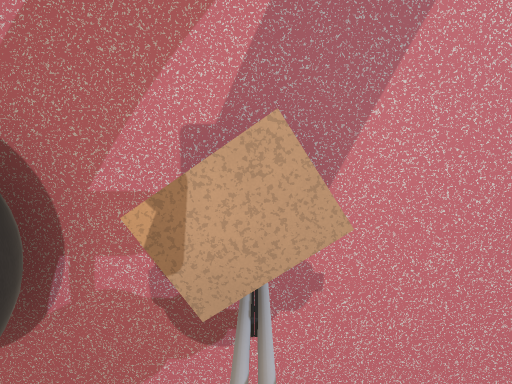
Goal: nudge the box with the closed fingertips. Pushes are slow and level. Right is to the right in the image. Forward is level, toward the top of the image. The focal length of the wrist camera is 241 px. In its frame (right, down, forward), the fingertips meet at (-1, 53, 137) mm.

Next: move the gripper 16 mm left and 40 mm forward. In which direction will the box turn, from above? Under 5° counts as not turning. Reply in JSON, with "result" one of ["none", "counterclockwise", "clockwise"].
{"result": "clockwise"}

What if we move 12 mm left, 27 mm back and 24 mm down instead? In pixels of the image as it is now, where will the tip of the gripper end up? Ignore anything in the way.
(237, 302)

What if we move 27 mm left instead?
(208, 285)
